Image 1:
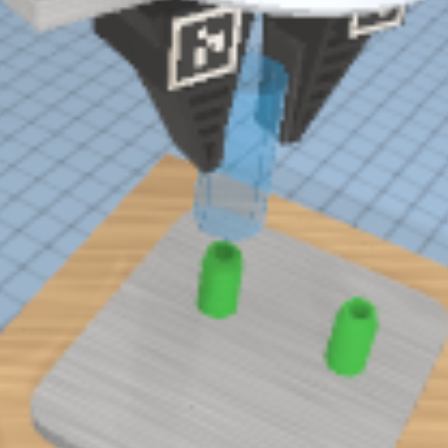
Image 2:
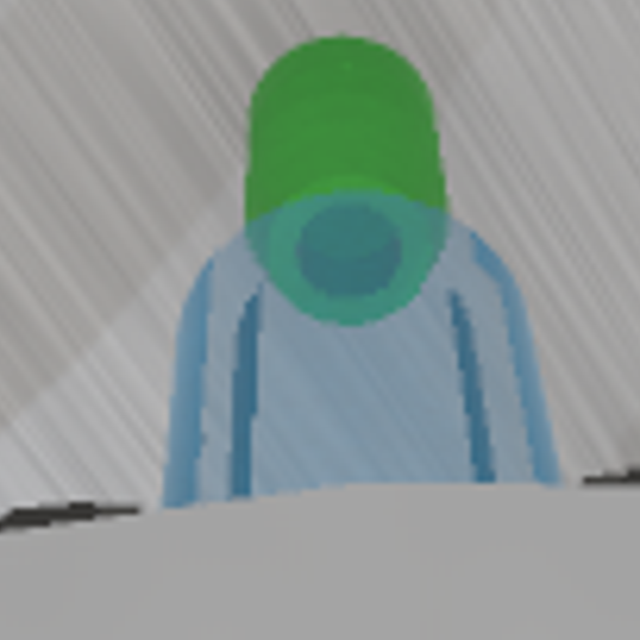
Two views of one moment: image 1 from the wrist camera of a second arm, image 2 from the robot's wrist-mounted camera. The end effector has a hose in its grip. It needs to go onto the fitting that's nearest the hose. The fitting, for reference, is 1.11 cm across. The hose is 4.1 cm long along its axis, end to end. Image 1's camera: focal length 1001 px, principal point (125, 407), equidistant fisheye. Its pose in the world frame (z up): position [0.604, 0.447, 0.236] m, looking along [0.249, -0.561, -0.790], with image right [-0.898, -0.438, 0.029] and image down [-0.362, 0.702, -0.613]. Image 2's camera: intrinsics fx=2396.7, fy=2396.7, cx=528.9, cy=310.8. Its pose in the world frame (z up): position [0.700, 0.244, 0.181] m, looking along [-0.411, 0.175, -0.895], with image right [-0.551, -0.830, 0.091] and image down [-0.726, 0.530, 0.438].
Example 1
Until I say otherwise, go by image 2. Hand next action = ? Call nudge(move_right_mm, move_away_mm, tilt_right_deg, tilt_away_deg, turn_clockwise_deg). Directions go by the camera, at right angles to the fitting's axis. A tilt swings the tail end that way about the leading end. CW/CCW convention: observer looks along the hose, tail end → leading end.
nudge(0.0, 0.0, 0, 0, 0)
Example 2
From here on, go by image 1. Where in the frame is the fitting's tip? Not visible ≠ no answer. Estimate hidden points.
(224, 252)
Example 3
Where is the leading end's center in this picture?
(228, 217)
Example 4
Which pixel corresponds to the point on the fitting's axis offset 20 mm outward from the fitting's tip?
(232, 190)
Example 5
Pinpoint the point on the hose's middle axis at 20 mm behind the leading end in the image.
(237, 151)
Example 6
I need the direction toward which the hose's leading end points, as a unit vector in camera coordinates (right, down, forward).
[-0.03, 0.61, 0.79]
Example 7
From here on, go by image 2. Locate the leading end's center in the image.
(354, 352)
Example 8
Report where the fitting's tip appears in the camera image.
(349, 251)
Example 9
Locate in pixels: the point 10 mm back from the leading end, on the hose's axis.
(360, 455)
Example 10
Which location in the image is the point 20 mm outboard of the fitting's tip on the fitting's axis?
(359, 437)
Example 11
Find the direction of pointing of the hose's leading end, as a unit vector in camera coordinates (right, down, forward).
[-0.09, -0.44, 0.89]
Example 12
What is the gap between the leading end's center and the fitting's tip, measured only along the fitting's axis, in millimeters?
11.6
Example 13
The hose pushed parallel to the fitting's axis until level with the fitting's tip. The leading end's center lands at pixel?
(349, 251)
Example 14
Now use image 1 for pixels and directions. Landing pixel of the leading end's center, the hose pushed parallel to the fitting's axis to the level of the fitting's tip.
(224, 252)
